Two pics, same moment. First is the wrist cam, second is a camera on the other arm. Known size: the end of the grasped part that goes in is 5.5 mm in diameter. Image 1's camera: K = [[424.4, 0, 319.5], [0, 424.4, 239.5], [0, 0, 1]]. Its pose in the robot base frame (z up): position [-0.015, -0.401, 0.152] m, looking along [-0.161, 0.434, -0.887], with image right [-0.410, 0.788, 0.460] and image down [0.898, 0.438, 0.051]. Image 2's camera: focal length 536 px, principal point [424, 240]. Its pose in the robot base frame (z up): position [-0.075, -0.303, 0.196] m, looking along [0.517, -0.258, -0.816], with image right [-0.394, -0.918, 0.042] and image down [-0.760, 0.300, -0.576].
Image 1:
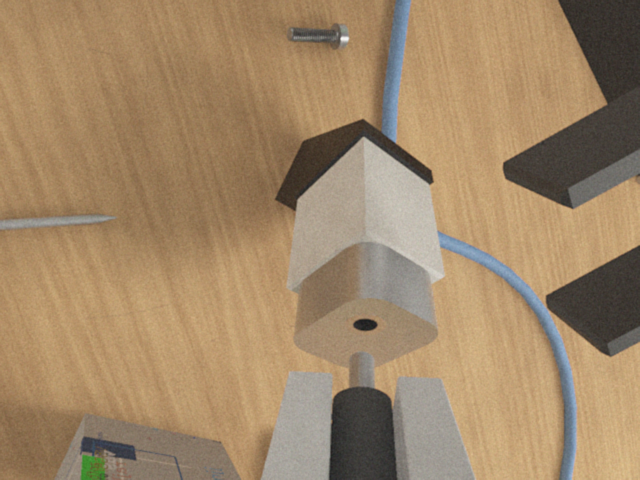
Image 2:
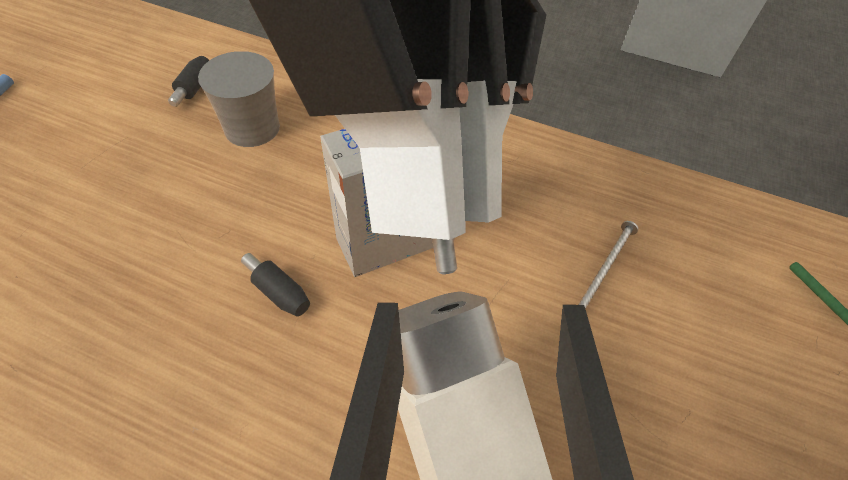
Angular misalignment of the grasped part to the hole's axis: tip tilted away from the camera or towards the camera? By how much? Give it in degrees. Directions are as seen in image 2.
away, 5°

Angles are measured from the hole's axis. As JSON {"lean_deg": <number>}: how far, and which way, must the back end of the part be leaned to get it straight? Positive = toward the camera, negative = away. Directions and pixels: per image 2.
{"lean_deg": -5}

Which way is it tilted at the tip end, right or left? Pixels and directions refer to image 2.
left

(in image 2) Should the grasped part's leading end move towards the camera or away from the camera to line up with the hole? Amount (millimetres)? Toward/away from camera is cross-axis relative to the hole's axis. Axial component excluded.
0 mm
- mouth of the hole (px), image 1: [365, 324]
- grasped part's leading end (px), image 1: [361, 356]
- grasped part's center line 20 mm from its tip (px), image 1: [362, 448]
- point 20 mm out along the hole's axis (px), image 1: [366, 410]
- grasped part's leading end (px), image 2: [447, 272]
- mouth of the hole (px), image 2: [448, 307]
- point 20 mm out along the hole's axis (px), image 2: [426, 236]
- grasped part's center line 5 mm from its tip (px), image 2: [444, 254]
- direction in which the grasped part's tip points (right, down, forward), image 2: [0.15, 0.98, 0.16]
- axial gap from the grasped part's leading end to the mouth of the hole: 9 mm
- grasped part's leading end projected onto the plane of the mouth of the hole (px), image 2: [457, 305]
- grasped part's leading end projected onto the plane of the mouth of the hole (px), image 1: [361, 319]
